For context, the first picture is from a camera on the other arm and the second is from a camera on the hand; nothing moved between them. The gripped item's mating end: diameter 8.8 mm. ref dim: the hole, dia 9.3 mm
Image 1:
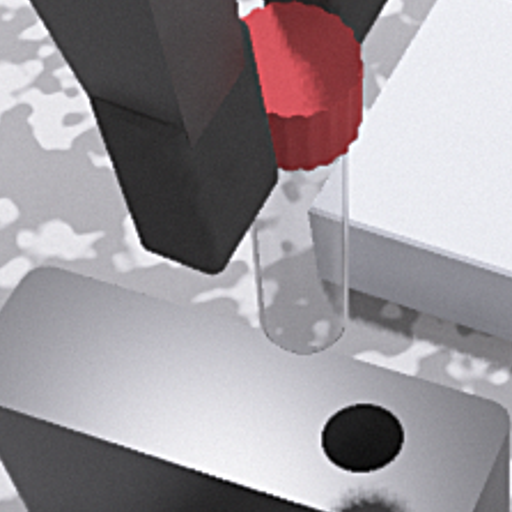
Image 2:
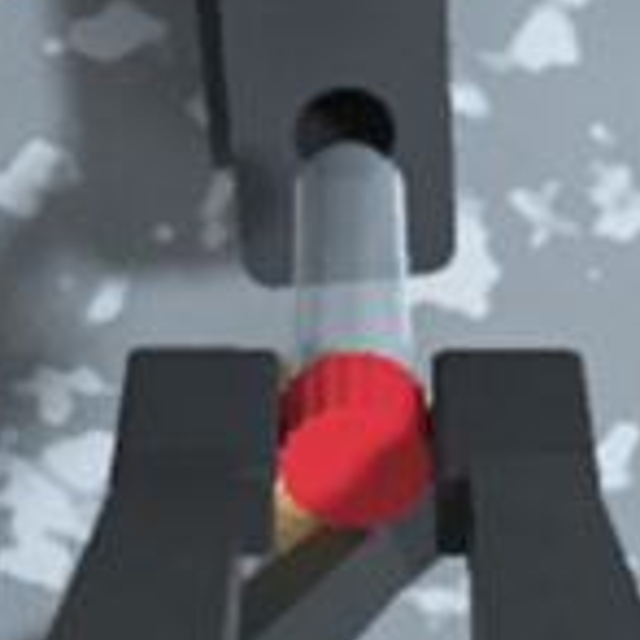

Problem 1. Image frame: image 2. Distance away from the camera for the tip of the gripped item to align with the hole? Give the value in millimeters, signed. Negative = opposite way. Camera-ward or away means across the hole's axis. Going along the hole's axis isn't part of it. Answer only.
4
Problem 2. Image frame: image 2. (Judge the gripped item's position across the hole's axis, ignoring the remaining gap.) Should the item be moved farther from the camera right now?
Yes
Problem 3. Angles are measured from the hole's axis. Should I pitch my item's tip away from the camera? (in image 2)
Yes.
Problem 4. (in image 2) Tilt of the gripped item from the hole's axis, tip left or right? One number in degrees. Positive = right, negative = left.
5.1
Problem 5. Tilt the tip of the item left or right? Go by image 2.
Left
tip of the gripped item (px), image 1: (303, 319)
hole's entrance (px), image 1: (362, 437)
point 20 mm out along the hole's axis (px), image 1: (346, 325)
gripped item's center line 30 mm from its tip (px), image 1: (294, 121)
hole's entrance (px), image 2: (345, 134)
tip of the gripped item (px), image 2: (348, 186)
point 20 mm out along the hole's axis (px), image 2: (363, 229)
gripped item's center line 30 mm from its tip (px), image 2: (353, 405)
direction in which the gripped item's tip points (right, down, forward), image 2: [-0.03, -0.59, 0.81]
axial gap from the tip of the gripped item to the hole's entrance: 20 mm
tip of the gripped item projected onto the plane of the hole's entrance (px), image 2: (331, 92)
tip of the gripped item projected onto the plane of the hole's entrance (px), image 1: (324, 434)
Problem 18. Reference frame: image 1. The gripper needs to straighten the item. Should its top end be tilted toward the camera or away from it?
away
